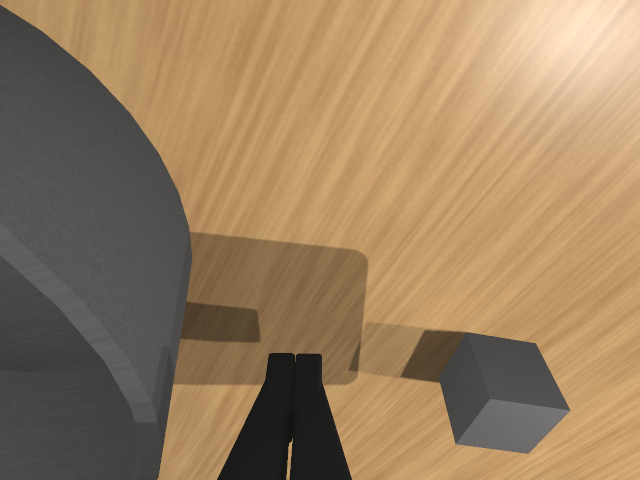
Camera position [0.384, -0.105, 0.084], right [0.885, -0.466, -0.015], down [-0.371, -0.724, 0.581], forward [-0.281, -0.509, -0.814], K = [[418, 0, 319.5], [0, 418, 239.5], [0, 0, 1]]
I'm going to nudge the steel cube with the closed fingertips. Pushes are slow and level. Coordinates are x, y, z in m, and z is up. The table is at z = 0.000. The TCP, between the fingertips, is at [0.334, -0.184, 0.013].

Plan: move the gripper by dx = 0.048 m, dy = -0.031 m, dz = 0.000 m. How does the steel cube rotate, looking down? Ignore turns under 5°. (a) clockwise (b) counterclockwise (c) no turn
a

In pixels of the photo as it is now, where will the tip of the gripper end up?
[507, 382]

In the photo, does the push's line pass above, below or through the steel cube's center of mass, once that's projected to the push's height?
Above it
